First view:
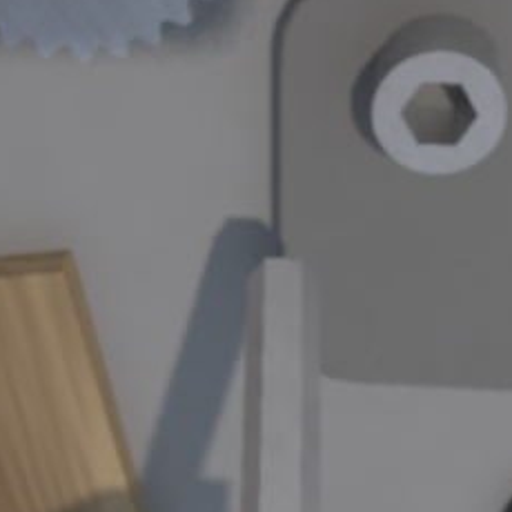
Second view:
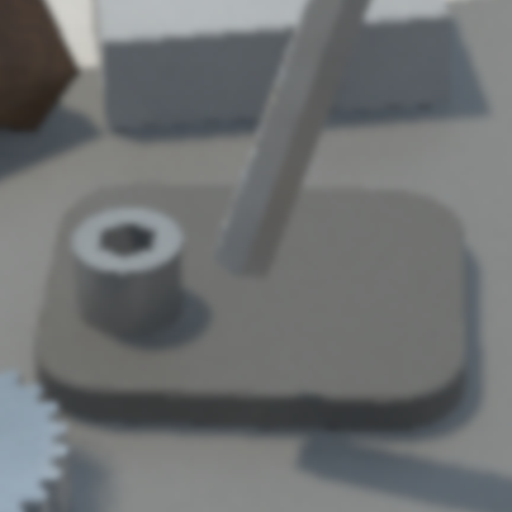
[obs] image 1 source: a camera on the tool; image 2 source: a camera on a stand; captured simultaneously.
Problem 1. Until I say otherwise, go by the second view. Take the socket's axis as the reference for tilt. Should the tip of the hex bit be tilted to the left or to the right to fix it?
The tip should be tilted to the right.

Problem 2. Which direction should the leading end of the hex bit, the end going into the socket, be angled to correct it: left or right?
right

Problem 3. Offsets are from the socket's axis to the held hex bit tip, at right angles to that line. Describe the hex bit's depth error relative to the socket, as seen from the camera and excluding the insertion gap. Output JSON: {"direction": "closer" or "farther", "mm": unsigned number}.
{"direction": "closer", "mm": 20}

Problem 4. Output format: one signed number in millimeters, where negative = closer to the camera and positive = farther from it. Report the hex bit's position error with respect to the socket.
-20

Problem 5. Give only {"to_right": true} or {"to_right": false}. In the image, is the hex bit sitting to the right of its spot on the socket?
{"to_right": true}

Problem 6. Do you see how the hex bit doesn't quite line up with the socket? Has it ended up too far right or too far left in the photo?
It's ended up too far right.

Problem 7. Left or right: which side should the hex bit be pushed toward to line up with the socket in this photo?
left

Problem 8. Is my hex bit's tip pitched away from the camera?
No.

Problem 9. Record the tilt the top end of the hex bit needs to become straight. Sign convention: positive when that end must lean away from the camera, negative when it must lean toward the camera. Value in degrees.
-2°
